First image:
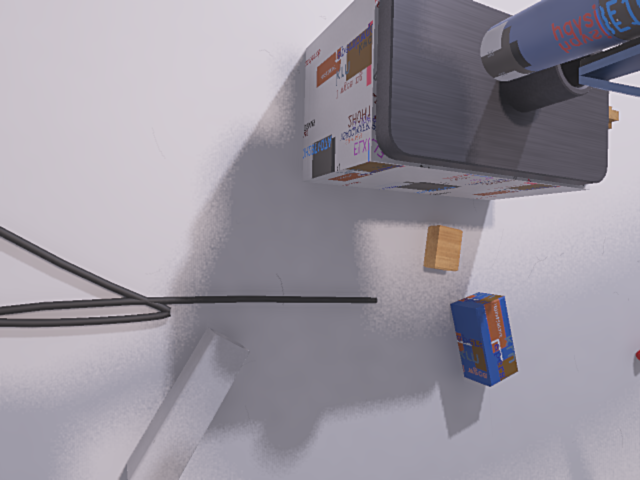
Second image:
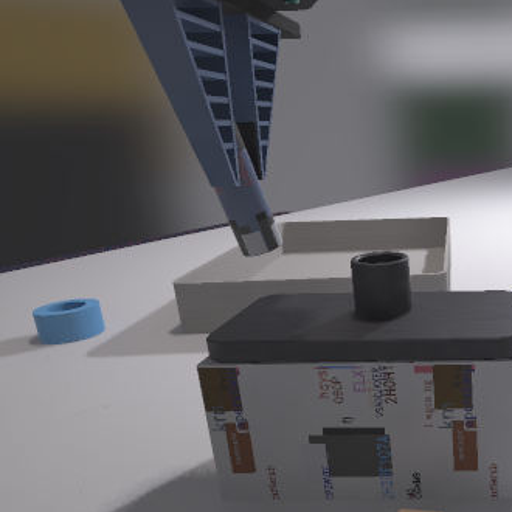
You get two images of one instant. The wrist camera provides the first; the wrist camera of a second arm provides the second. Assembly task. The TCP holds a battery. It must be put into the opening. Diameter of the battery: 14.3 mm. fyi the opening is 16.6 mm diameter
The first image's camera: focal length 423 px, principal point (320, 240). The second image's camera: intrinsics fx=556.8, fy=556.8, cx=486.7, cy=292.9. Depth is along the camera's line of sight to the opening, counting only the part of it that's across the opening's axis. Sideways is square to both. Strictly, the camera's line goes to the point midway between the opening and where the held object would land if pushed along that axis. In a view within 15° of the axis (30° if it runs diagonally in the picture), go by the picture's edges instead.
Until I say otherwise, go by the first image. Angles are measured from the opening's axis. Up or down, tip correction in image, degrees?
Down 2°
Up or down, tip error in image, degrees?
Up 2°
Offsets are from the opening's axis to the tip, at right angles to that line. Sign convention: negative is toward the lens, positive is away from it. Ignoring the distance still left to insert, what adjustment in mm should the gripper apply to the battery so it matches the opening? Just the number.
39.3
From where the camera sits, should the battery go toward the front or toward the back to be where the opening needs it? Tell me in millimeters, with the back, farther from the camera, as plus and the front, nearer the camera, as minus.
+39.3 mm
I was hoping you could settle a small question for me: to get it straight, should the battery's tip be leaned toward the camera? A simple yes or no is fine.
Yes
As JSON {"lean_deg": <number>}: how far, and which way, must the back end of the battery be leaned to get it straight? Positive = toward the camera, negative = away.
{"lean_deg": -14}
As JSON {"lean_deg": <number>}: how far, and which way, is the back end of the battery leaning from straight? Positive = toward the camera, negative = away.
{"lean_deg": 14}
